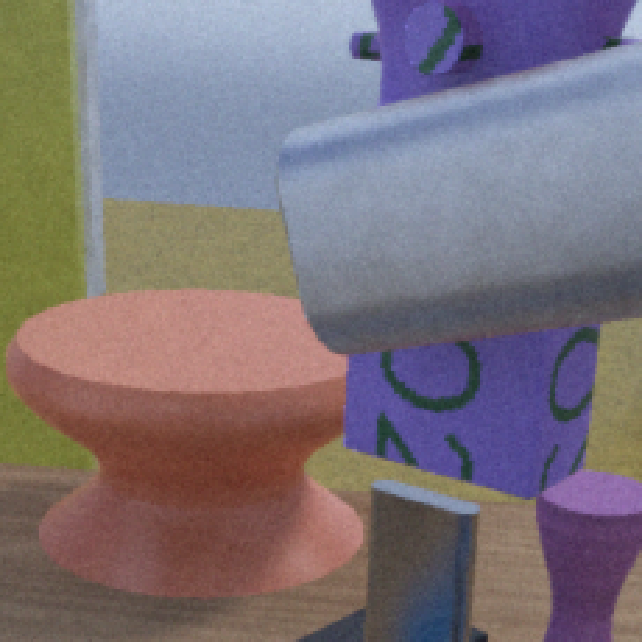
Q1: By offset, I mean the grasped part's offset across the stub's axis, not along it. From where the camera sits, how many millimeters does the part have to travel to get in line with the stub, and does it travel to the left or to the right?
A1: 3 mm, to the left
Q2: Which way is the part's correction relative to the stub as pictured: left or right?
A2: Left
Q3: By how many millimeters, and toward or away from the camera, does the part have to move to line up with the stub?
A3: 9 mm away from the camera.
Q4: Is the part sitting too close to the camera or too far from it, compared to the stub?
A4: Too close
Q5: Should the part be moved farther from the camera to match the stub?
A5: Yes
